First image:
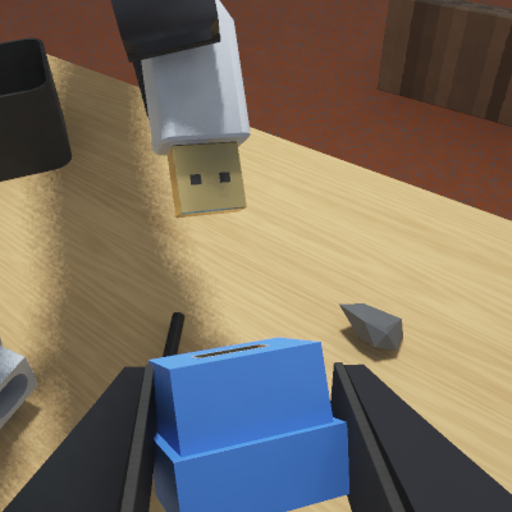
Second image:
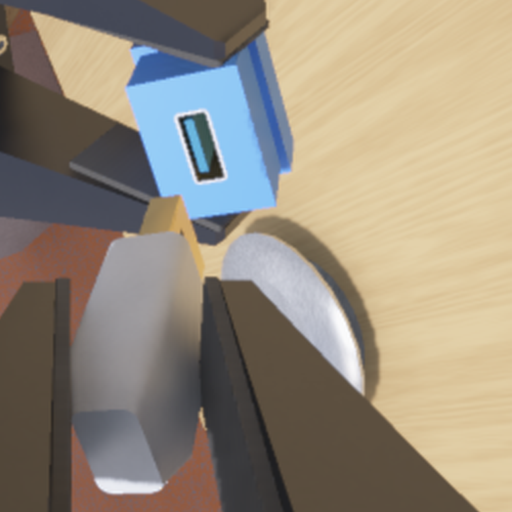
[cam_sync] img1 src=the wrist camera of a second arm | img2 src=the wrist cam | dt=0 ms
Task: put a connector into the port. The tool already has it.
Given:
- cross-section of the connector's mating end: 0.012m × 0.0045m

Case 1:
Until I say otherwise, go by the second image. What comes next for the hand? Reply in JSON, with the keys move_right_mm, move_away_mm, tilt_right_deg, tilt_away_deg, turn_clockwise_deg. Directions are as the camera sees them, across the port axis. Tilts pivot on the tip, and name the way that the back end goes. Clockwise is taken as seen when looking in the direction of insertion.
{"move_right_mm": -0.1, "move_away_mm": 0.0, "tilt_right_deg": 0, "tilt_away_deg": 0, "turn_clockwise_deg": 0}
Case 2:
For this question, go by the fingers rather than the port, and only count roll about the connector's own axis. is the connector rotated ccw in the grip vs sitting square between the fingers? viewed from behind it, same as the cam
yes
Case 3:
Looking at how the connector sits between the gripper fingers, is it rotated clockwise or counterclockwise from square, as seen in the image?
Counterclockwise
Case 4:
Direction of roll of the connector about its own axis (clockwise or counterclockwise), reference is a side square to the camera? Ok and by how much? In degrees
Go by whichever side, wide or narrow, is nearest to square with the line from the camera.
29.0 degrees counterclockwise
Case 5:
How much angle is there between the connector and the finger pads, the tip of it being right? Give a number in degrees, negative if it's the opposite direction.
15.1
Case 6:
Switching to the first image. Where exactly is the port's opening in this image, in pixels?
[230, 351]
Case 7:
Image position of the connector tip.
[211, 213]
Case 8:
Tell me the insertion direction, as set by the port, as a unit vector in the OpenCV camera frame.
[0.14, 0.99, -0.08]
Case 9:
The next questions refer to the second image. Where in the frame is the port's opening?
[201, 147]
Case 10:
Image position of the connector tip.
[178, 232]
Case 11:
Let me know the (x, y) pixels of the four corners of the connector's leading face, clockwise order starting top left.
[150, 197], [181, 192], [205, 266], [174, 269]
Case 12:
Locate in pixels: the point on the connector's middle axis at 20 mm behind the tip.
[151, 327]
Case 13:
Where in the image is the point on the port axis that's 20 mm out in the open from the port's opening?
[182, 215]
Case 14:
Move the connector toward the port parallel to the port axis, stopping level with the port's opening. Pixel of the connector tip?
[201, 147]
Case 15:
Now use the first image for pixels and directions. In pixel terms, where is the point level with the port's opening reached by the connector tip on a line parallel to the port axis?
[230, 351]
